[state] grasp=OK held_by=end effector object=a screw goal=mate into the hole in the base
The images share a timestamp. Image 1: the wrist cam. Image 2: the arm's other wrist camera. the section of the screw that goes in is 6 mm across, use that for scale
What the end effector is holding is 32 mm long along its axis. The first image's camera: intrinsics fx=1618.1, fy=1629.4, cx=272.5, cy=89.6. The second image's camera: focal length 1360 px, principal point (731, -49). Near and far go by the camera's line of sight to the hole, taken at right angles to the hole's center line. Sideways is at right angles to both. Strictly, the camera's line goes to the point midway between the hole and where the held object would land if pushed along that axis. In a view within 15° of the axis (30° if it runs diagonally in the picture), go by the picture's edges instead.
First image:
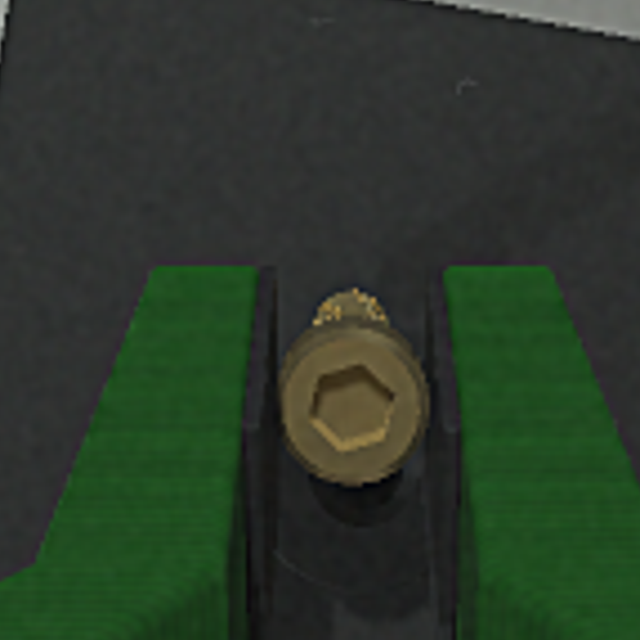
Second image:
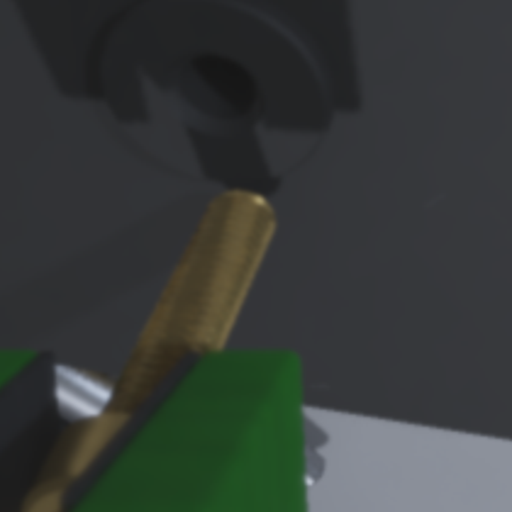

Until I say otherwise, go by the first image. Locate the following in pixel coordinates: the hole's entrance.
(363, 472)

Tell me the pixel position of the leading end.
(351, 328)

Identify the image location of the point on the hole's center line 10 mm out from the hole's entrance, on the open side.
(370, 503)

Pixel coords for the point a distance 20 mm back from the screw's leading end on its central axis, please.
(351, 372)

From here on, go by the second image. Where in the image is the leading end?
(242, 215)

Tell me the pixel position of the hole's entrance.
(213, 94)

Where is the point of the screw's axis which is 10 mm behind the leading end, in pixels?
(203, 296)

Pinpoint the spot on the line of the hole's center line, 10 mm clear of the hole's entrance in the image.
(164, 168)

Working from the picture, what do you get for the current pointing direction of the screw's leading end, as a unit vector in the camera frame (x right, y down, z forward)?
[0.00, -0.48, 0.88]

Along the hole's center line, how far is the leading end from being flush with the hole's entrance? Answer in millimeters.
1.6 mm

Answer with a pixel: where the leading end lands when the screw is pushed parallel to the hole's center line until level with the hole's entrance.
(249, 203)

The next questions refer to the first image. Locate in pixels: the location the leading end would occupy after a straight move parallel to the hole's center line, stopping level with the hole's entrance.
(350, 325)

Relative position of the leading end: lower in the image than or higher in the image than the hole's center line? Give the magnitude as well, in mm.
11.7 mm higher

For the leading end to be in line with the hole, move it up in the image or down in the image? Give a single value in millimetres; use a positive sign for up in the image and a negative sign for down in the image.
-11.7

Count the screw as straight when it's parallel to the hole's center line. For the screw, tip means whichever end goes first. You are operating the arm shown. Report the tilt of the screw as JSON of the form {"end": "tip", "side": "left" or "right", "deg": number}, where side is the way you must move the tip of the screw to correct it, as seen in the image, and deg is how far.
{"end": "tip", "side": "left", "deg": 3}

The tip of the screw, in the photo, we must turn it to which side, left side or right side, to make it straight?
left

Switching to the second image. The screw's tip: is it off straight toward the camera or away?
Away, by 2°.

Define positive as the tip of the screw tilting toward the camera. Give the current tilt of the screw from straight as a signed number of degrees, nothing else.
-2
